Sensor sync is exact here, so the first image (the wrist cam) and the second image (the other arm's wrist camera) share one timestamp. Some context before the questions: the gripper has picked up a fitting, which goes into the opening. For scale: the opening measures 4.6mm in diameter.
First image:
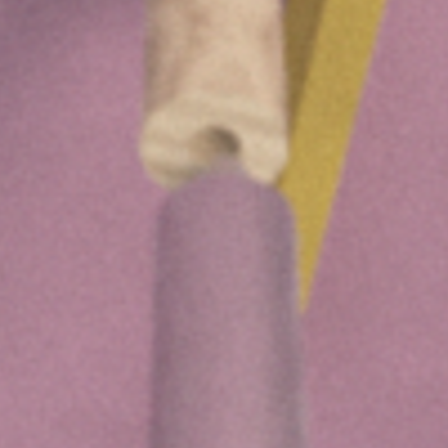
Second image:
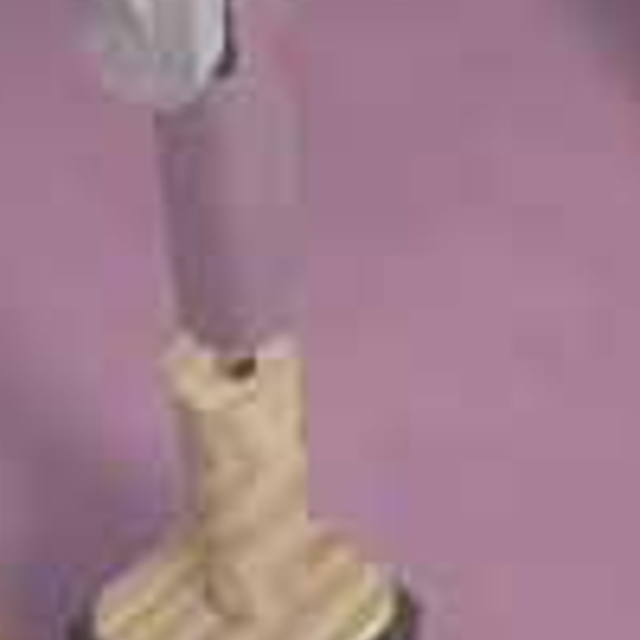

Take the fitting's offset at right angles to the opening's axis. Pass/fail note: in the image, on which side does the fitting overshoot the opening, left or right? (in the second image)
Right
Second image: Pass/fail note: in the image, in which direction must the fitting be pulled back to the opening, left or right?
Left
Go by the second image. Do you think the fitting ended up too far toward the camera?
Yes
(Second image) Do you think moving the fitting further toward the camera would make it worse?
Yes
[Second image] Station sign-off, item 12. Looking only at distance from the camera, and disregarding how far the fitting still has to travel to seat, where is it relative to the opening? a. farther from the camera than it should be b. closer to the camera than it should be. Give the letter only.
b
